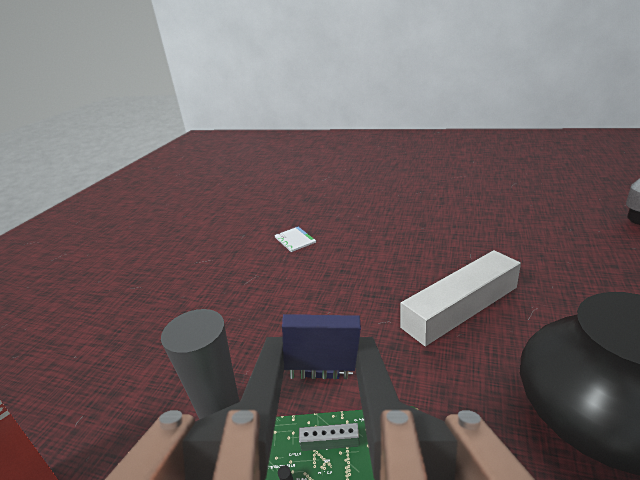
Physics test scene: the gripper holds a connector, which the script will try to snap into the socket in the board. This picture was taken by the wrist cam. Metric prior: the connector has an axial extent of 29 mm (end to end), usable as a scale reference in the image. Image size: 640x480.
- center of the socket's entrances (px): (328, 432)
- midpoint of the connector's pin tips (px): (318, 377)
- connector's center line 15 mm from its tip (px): (320, 350)
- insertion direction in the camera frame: [0.09, 0.75, 0.65]
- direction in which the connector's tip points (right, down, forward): [-0.03, 0.76, 0.65]
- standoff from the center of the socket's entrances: 39.6 mm
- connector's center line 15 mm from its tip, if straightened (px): (314, 350)
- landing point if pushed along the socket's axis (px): (328, 432)
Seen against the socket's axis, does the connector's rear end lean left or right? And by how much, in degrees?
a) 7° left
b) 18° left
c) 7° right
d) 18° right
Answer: c
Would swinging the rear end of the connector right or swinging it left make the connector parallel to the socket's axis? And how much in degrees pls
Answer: 7° left
